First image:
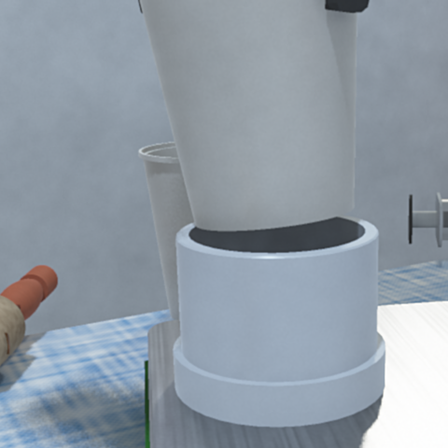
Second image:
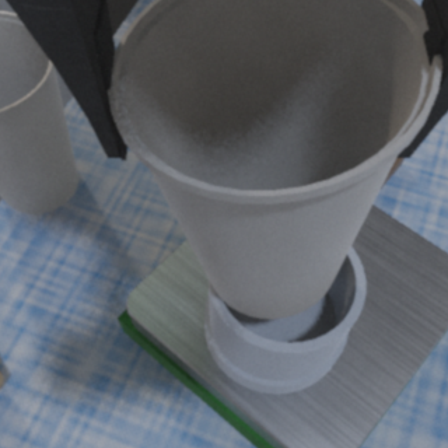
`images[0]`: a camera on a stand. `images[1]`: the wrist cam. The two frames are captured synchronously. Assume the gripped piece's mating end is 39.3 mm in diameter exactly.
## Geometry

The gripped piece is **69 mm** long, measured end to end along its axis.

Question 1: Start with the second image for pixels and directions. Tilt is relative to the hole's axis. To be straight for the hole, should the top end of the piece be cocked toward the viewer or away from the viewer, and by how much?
Away from the viewer, 2°

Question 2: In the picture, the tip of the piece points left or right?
right

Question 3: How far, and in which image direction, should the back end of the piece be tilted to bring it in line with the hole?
6° to the right

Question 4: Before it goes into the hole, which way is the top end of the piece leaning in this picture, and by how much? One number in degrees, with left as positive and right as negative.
6°

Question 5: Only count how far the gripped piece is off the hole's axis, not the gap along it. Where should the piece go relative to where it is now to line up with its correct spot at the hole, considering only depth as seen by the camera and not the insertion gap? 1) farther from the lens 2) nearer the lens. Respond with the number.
2

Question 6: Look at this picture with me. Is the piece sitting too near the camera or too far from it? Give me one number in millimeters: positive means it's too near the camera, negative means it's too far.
-3.7 mm

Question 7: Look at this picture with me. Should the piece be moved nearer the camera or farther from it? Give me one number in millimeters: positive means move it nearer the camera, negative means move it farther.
+3.7 mm

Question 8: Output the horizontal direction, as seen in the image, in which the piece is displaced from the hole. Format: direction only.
left

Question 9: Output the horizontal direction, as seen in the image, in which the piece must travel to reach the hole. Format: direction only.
right
